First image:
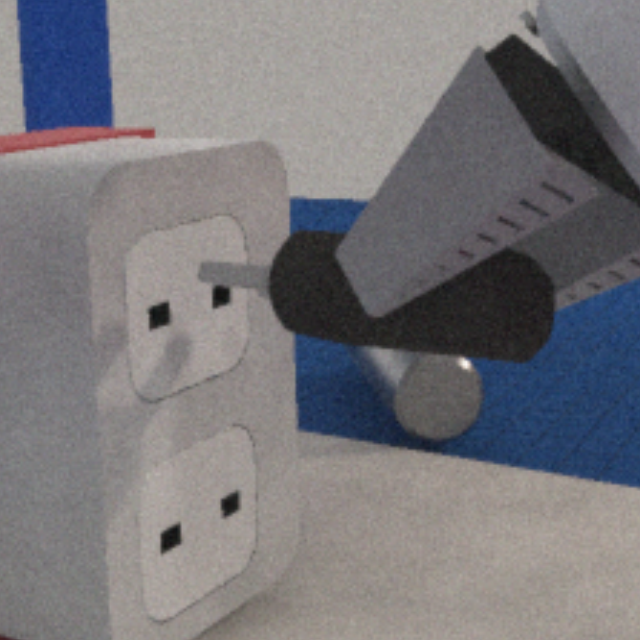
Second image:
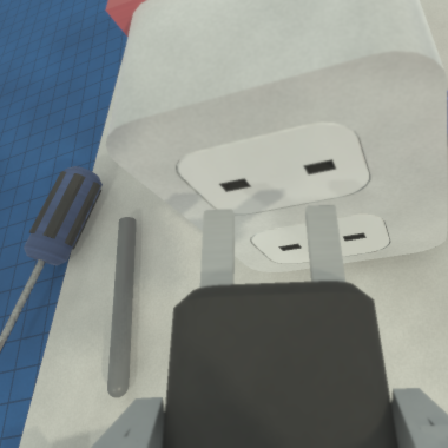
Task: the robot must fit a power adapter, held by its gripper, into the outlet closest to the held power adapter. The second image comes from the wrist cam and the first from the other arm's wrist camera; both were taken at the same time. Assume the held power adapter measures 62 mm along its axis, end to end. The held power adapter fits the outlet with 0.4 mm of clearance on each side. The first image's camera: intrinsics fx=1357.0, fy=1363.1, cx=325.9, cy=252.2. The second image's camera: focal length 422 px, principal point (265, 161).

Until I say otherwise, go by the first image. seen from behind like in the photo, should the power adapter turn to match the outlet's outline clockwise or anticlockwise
anticlockwise
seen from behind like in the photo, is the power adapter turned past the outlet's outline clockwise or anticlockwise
clockwise
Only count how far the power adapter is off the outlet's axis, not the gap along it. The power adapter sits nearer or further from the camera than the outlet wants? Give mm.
Nearer, 1 mm.
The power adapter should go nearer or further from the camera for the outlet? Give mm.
Further, 1 mm.
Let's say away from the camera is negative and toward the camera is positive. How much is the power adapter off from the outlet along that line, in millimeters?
+1 mm
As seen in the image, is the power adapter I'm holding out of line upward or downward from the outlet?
upward
